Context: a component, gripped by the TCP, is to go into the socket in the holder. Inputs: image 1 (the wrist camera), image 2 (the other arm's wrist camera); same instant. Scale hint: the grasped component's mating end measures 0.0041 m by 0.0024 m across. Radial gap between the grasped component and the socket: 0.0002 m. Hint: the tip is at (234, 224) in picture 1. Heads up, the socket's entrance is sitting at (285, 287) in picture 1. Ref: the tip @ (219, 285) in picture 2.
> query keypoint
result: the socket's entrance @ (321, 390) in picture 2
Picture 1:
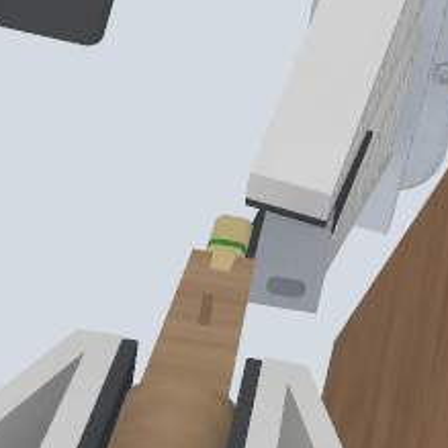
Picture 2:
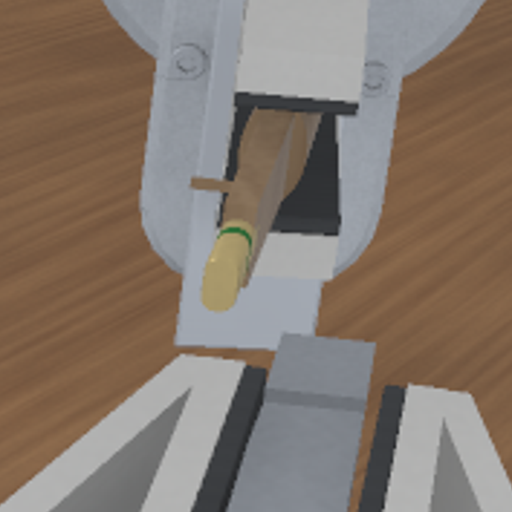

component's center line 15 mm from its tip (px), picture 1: (205, 323)
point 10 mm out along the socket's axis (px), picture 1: (273, 353)
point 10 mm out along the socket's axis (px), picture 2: (337, 321)
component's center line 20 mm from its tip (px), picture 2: (264, 173)
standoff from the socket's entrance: 0.2 mm
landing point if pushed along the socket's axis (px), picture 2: (219, 286)
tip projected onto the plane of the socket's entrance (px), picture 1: (234, 223)

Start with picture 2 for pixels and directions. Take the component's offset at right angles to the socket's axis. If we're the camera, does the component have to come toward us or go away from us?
away from us

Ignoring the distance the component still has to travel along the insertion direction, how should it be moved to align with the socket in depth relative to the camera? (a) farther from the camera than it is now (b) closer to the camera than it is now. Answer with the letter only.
a

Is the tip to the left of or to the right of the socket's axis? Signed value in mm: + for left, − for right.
8.9

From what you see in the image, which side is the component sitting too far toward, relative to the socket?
The left

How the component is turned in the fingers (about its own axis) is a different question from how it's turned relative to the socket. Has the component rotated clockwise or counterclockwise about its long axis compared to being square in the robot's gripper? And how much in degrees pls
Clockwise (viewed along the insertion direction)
0.0 degrees
